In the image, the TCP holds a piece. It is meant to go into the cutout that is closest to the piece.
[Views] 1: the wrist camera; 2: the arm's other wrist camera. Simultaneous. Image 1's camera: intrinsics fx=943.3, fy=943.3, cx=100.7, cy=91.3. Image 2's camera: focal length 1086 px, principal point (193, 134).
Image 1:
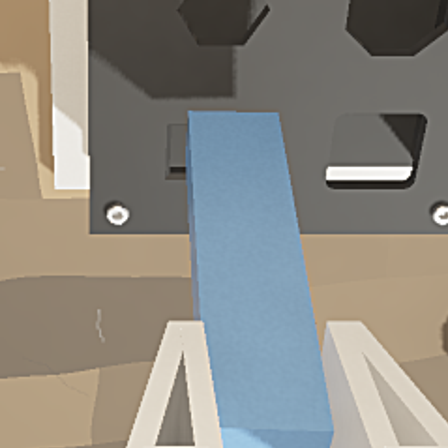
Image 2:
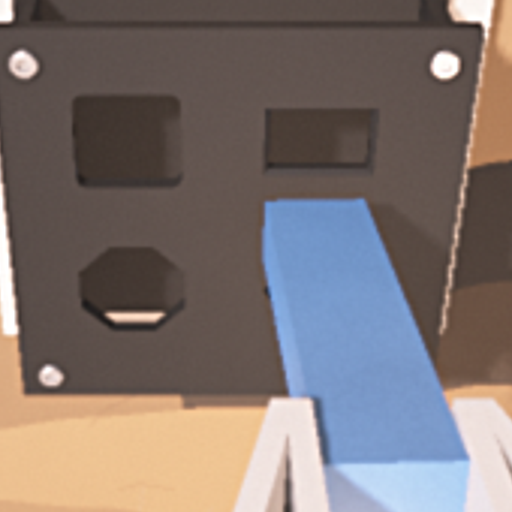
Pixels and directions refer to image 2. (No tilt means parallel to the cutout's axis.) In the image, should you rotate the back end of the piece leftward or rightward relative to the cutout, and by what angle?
Leftward, 4°
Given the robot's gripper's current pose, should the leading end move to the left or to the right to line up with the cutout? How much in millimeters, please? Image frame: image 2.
3.4 mm right
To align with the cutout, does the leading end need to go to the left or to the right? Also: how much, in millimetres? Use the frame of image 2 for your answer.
3.4 mm right
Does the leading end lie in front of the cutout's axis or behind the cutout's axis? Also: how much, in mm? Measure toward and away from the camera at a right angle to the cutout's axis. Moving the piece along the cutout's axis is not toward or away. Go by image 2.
9.4 mm behind
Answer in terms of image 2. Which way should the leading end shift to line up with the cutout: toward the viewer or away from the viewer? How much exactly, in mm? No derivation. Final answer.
9.4 mm toward
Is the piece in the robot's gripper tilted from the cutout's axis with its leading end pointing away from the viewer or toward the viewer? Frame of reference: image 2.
away
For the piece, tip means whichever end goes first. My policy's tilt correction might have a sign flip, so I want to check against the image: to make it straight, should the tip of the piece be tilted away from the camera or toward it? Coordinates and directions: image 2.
The tip should be tilted toward the camera.
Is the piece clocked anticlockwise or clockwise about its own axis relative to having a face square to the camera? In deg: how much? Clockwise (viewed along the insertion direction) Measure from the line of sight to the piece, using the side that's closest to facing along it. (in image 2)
17° clockwise
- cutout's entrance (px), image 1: (213, 152)
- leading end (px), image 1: (230, 134)
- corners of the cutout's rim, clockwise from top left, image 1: (171, 128), (258, 128), (253, 175), (169, 175)
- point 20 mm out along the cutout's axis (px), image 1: (225, 219)
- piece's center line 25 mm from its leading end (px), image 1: (242, 241)
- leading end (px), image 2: (313, 229)
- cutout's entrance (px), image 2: (320, 142)
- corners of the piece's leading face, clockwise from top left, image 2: (264, 201), (364, 199), (360, 256), (263, 258)
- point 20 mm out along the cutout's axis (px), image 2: (334, 215)
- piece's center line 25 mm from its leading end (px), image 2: (339, 317)
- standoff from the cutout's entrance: 9.2 mm
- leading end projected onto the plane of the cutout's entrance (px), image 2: (307, 196)
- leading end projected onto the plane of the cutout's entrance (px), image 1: (224, 106)
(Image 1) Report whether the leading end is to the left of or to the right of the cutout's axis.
right
